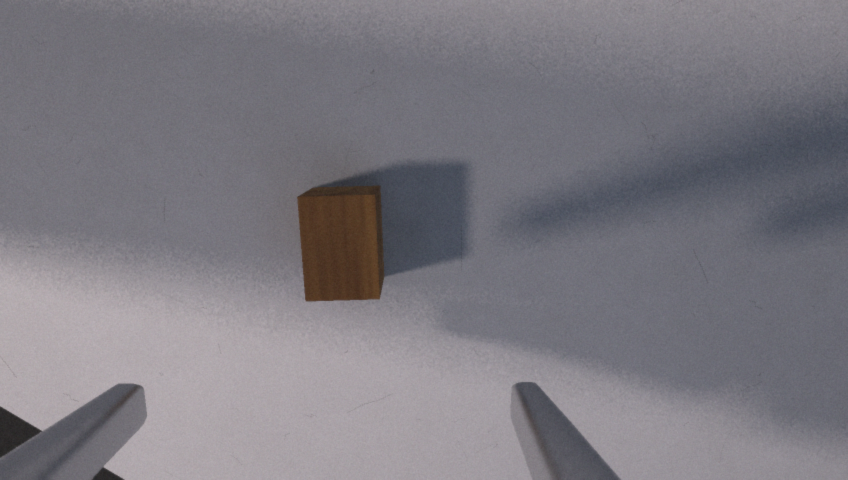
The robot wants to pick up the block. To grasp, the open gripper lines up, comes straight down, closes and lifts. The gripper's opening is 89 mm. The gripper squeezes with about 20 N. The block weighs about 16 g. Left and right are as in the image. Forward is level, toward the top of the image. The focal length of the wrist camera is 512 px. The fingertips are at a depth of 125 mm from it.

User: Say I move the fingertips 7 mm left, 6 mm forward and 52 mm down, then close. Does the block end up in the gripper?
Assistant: No

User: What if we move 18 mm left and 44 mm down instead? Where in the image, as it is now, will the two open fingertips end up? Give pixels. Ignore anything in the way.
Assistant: (157, 332) and (430, 332)

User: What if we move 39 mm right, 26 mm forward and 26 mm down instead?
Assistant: (321, 267) and (633, 267)
